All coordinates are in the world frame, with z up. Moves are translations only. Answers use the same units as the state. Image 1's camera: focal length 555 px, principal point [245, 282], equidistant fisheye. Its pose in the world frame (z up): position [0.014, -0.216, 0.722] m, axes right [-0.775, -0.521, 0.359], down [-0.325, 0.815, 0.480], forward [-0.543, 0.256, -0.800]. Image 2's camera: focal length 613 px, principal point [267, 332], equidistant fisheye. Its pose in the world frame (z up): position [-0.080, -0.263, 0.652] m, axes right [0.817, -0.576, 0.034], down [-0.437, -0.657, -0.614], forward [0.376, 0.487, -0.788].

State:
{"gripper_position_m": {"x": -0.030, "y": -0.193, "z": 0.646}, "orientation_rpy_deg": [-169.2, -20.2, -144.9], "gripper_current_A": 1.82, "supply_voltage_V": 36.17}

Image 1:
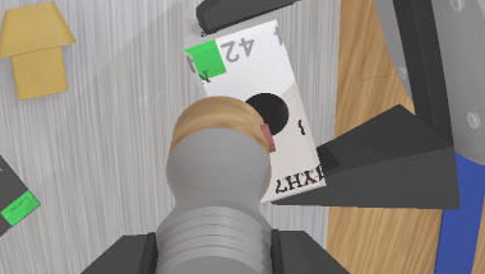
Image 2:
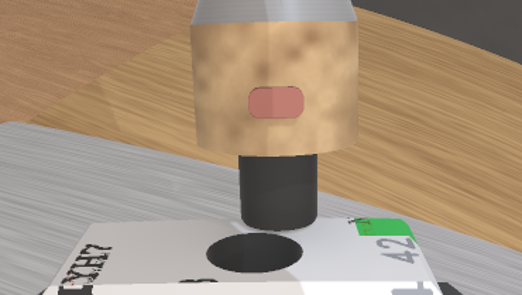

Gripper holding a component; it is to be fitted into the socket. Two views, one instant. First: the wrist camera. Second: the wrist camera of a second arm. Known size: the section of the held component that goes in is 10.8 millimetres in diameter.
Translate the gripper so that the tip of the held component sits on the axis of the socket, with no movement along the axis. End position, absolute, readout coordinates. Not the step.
{"x": -0.038, "y": -0.199, "z": 0.649}
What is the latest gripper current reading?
1.82 A
